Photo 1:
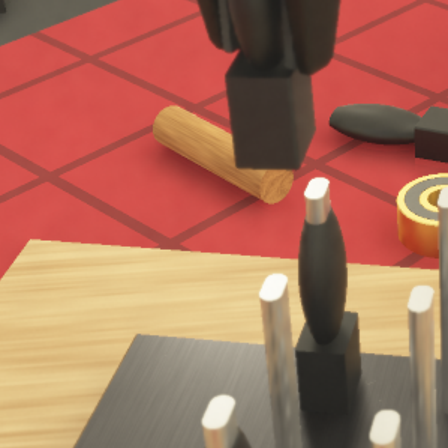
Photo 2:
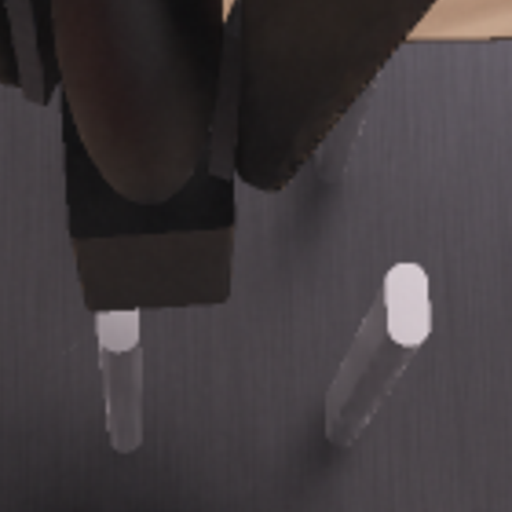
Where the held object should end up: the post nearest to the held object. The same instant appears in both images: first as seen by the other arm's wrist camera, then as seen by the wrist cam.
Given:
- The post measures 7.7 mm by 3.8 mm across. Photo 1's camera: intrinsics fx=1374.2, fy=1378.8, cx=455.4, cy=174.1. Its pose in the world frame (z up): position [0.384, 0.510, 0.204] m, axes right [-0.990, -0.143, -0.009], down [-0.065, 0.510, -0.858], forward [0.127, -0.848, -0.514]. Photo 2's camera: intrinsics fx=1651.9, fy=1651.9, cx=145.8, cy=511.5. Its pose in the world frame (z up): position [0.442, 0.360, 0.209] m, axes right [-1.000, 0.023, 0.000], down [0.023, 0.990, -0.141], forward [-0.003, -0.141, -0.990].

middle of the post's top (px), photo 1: (273, 286)
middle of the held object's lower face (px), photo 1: (276, 149)
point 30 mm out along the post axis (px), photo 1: (259, 135)
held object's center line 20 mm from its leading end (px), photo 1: (264, 35)
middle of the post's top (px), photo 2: (118, 310)
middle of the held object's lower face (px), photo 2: (151, 214)
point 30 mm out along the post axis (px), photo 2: (110, 200)
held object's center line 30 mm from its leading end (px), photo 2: (138, 23)
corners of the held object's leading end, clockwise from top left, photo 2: (73, 126), (216, 116), (230, 304), (85, 314)
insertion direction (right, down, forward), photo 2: [0.00, 0.14, 0.99]
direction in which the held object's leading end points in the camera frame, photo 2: [0.03, 0.17, 0.98]
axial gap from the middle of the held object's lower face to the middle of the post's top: 27.9 mm
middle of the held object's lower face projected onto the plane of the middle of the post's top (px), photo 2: (150, 314)
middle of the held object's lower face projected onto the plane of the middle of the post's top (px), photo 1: (289, 289)

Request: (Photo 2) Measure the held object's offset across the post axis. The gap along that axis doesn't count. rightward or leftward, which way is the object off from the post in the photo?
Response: rightward

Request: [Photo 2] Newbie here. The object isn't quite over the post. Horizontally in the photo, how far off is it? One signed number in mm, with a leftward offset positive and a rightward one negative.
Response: -2.9 mm

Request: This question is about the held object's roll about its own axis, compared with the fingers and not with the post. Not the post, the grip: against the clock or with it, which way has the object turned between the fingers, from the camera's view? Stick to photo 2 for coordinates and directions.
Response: against

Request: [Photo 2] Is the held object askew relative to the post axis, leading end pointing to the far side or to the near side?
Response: near side

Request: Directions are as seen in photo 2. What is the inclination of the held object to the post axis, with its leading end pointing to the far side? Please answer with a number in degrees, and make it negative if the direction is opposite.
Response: -2

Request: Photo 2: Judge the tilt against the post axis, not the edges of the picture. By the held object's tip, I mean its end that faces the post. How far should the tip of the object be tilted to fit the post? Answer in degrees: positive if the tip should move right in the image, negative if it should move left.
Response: -2°

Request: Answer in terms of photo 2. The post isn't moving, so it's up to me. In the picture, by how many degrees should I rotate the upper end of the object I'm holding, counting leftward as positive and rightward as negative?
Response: -2°
